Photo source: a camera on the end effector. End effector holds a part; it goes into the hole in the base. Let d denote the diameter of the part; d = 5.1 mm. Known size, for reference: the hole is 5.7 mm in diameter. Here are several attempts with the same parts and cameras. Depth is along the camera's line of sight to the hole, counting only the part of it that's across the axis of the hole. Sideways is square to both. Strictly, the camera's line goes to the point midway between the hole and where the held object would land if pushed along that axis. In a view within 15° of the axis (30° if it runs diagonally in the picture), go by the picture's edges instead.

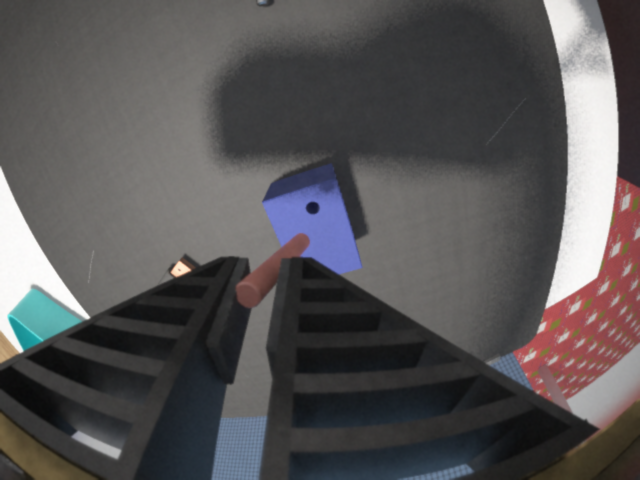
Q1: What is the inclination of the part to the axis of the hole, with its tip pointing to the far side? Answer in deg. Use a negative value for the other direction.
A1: 13

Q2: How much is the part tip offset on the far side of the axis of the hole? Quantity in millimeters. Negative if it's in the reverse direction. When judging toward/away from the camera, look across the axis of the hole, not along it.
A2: -1.9

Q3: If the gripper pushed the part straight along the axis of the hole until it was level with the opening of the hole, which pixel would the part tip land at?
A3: [304, 203]

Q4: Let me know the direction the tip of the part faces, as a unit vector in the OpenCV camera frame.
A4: [0.22, -0.26, 0.94]

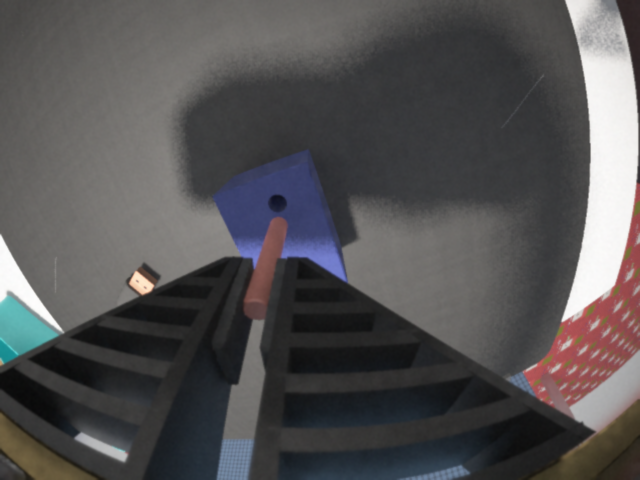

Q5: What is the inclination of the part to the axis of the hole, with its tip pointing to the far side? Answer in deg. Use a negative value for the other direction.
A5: 0

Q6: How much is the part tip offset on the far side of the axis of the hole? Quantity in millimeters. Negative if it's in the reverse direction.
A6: 4.7

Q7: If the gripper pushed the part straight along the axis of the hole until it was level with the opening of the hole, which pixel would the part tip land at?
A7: [280, 219]

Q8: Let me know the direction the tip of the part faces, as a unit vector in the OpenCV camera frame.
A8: [0.00, -0.46, 0.89]

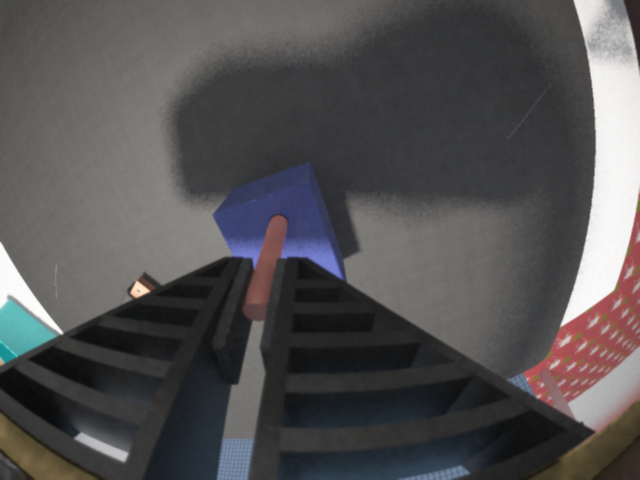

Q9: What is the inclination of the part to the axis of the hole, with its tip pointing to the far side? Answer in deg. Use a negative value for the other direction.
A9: 0

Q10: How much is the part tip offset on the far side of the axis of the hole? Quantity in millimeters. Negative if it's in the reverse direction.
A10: 0.0

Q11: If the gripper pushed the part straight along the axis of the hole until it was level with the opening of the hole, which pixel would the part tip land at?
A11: [278, 222]

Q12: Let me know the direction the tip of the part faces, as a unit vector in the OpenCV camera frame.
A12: [0.00, -0.48, 0.87]

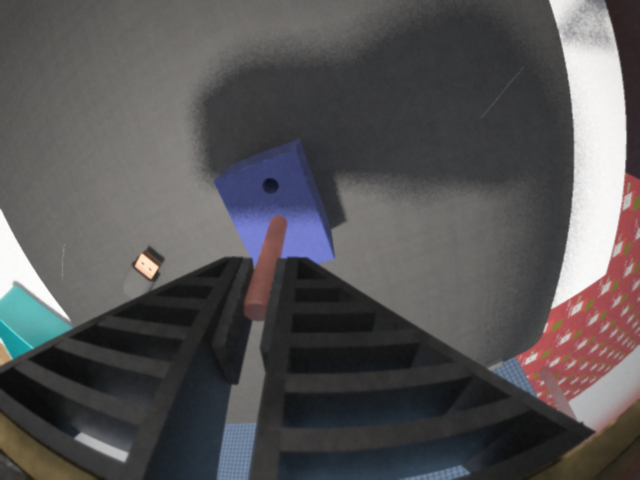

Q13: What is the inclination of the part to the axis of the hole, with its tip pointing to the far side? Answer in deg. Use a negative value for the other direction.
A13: 0

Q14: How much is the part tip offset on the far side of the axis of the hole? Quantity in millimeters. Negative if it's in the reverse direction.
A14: 4.1

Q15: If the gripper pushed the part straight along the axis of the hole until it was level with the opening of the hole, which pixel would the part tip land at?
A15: [284, 203]

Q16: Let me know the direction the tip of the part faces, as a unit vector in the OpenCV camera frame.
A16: [0.00, -0.48, 0.87]

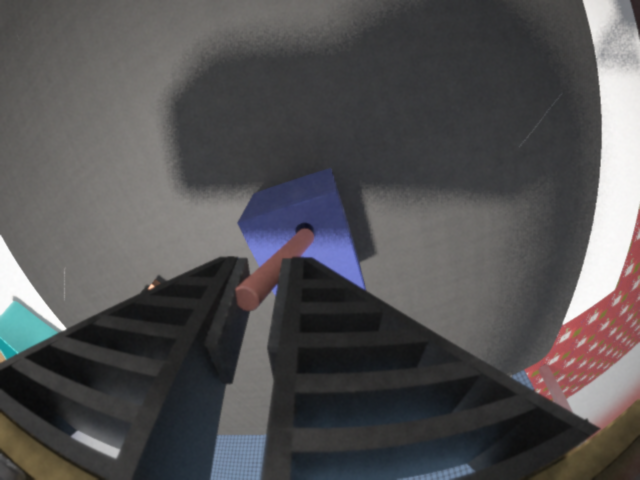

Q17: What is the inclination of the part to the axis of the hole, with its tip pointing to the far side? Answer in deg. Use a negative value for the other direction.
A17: 10

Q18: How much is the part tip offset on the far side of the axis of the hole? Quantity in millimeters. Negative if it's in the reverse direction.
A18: 1.0

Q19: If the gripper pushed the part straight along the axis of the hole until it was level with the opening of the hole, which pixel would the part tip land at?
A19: [306, 234]

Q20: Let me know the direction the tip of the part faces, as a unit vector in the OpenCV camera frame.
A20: [0.26, -0.31, 0.91]

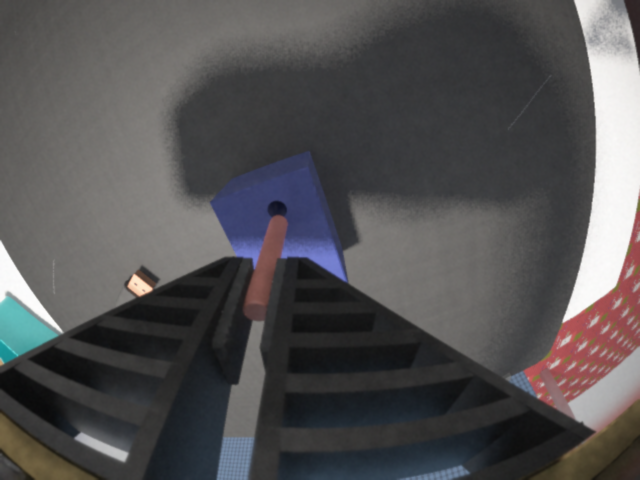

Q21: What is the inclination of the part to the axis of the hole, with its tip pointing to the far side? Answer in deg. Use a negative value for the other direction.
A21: 0

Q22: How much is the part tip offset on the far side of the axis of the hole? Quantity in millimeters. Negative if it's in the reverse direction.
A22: 3.7

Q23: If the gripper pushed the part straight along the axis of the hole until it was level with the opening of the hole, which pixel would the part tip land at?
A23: [279, 222]

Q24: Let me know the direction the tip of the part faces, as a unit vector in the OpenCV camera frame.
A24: [0.00, -0.48, 0.87]

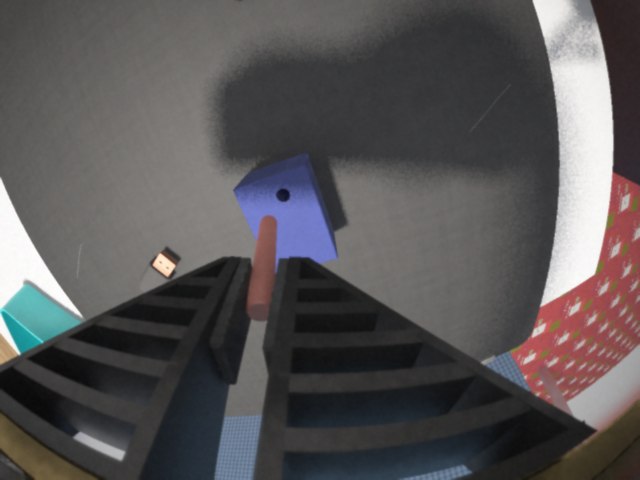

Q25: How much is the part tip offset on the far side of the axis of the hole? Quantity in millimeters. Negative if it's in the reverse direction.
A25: -1.5

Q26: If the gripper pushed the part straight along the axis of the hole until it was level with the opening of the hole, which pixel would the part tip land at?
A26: [280, 190]

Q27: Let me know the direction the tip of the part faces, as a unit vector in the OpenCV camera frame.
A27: [-0.10, -0.49, 0.87]

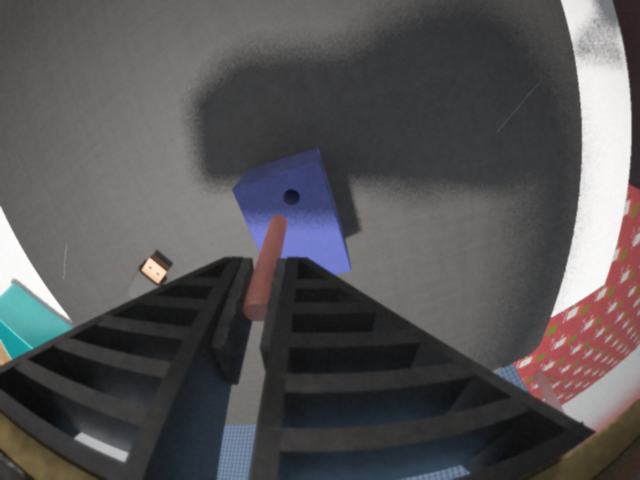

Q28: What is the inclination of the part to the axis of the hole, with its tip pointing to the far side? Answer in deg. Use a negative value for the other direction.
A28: 0

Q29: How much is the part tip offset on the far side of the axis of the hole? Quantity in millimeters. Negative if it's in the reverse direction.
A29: 3.3

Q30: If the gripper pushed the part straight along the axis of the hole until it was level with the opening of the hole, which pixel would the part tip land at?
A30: [283, 205]

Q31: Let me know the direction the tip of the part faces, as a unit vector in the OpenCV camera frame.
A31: [0.00, -0.49, 0.87]
